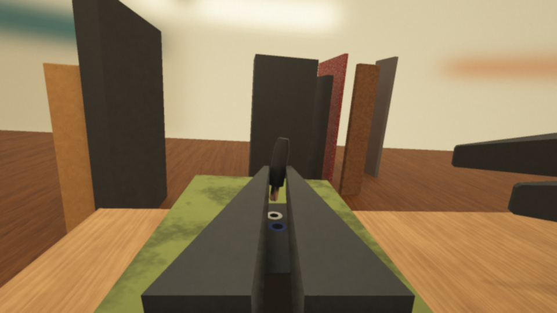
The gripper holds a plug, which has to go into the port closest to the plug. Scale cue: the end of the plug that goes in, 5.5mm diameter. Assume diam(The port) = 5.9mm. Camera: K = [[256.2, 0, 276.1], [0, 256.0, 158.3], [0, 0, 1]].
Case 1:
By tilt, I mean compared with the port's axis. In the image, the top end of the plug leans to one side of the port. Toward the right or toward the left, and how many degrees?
Toward the right, 5°
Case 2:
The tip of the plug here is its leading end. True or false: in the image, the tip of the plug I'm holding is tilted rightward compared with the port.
False
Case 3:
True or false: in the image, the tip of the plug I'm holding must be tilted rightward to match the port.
True
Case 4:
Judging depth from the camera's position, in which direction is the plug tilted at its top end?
Away from the camera's position
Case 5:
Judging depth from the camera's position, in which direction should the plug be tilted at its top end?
Toward the camera's position
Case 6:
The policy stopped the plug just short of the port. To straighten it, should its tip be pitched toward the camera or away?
Its tip should be pitched away from the camera.
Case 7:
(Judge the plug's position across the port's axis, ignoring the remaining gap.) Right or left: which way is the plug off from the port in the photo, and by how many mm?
Left, 1.3 mm
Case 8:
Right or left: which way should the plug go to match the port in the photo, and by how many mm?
Right, 1.3 mm
